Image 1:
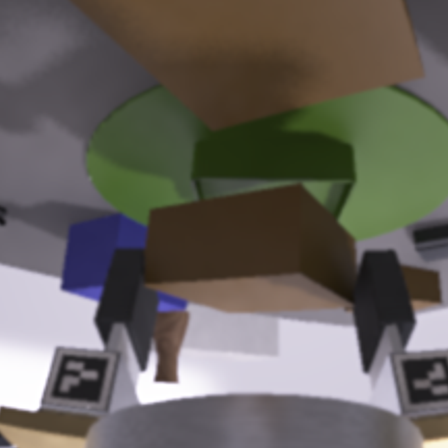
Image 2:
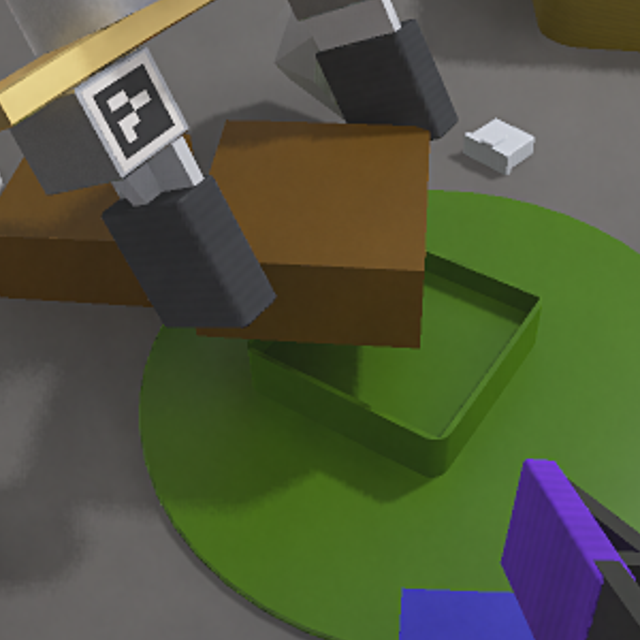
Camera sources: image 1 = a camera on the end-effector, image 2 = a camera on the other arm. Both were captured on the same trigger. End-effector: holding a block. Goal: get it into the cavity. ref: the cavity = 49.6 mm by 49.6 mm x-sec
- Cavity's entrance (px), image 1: (271,212)
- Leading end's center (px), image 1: (259,225)
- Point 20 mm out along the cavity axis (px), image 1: (271,266)
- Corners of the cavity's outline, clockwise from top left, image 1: (193,179), (354,182), (330,236), (208,234)
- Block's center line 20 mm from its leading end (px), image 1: (256,289)
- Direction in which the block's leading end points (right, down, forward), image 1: [0.04, -0.92, 0.38]
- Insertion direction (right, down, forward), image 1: [0.01, -0.92, 0.40]
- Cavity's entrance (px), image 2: (398,321)
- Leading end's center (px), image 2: (319,264)
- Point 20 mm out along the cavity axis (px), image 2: (400,256)
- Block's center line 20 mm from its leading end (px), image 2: (315,196)
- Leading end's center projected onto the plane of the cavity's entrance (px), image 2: (321,303)
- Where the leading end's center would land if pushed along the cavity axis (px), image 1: (259,189)
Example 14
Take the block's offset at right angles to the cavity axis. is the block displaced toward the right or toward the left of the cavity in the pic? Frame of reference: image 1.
toward the left
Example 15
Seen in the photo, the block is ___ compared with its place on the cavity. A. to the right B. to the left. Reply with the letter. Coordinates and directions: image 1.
B
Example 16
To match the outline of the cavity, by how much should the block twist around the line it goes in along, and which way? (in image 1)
Clockwise, 28°.
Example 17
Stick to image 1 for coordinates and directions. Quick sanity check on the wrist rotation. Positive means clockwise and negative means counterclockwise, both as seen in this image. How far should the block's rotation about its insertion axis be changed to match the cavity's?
28°
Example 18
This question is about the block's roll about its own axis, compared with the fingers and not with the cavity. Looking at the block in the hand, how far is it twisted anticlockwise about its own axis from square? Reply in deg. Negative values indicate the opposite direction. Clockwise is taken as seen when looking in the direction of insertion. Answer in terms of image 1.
28
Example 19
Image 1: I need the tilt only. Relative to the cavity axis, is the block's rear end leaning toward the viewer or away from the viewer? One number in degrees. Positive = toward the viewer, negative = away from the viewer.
-1
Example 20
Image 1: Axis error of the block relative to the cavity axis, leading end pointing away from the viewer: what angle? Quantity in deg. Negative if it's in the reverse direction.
-1
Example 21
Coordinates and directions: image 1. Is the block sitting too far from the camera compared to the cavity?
No
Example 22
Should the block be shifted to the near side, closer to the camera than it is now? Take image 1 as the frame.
No
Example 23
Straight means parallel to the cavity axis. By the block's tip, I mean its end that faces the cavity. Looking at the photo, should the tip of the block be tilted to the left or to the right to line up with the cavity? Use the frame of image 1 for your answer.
To the left.
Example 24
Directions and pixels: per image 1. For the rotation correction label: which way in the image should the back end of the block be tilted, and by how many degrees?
Right, 2°
